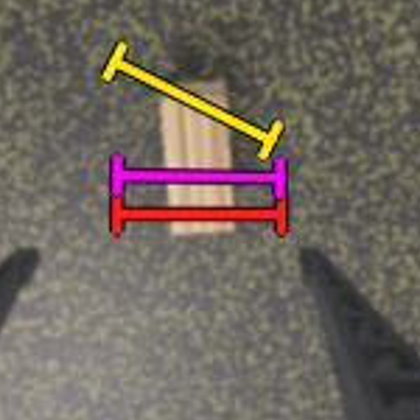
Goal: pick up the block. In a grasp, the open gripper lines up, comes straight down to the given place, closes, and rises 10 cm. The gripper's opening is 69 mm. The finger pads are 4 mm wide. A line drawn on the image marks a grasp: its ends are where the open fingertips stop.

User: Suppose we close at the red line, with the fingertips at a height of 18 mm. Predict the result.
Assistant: It's held firmly, and lifts cleanly.
